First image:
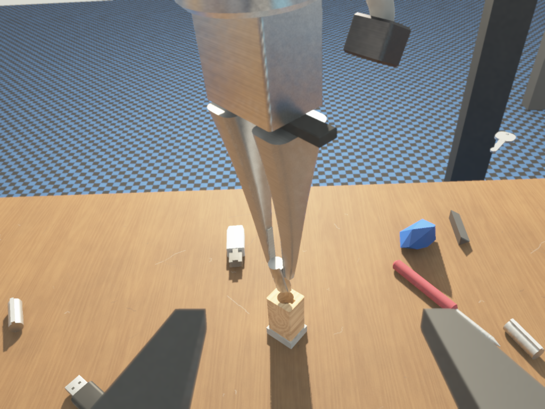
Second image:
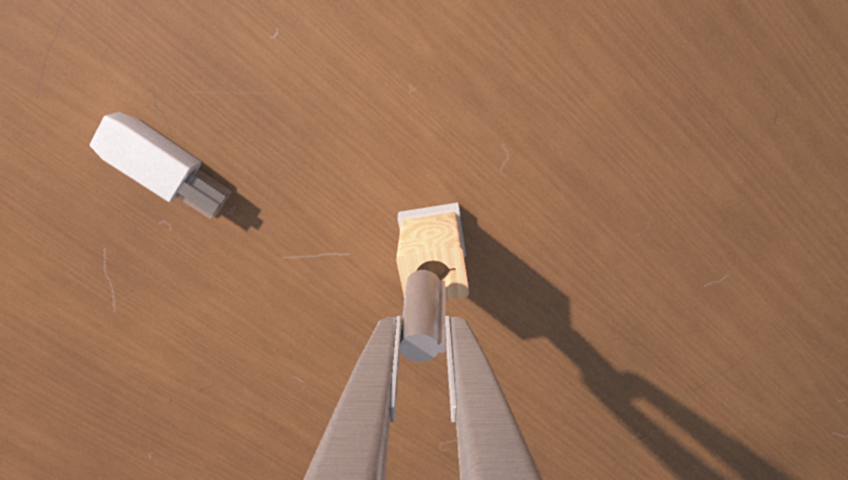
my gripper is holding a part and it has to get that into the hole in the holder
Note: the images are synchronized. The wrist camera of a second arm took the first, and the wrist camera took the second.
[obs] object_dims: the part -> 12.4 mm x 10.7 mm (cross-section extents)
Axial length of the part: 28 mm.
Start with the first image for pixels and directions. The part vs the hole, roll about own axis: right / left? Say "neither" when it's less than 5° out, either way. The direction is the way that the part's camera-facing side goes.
Left
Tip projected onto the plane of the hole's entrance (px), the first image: [284, 293]

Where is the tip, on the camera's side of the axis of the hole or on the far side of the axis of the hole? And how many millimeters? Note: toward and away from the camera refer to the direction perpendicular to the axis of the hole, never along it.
4 mm to the far side

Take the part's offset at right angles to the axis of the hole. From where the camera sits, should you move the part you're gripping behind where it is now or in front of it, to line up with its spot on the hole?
In front
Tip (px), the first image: [283, 286]
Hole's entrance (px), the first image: [285, 297]

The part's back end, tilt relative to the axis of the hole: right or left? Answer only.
Left

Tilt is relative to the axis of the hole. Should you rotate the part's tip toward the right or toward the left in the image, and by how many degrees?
Toward the left, 10°
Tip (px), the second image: [423, 283]
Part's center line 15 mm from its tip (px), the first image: [279, 273]
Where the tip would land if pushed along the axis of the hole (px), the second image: [423, 272]
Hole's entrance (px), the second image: [433, 276]
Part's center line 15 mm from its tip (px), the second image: [421, 316]

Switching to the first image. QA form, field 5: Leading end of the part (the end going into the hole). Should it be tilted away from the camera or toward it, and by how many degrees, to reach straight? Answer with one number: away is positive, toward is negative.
-6°
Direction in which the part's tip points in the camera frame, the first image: [0.22, 0.70, 0.68]

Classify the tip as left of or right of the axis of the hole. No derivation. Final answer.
Left

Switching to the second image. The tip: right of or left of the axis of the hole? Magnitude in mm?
3 mm left

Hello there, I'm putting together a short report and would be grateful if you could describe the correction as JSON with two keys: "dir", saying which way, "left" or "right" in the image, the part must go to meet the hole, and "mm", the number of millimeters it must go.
{"dir": "right", "mm": 3}

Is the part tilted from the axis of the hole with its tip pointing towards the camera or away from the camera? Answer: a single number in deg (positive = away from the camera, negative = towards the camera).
-12

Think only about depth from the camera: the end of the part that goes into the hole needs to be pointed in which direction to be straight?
Away from the camera
